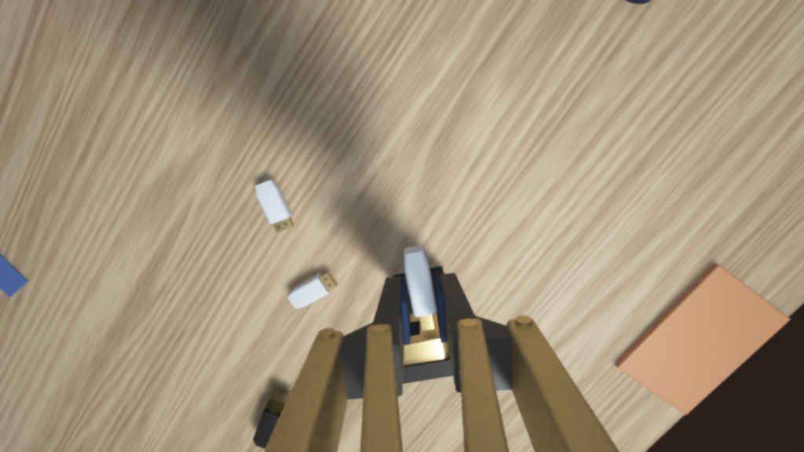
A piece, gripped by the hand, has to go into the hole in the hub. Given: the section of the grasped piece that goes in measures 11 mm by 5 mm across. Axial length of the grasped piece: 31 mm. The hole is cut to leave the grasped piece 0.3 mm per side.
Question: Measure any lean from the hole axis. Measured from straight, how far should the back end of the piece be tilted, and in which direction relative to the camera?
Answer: 4.0°, toward the camera

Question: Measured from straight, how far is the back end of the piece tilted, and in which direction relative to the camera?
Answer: 4.0°, away from the camera

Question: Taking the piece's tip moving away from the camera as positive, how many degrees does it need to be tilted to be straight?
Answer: 4.0°

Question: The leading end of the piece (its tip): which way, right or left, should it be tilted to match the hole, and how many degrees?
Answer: Right, 1.6°

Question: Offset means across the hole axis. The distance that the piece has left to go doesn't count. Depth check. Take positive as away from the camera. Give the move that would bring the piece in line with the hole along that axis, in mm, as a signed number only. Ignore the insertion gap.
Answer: +6.4

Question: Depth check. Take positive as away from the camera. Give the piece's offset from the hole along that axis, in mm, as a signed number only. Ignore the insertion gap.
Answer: -6.4

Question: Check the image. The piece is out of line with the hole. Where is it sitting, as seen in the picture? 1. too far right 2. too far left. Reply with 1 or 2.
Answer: 1
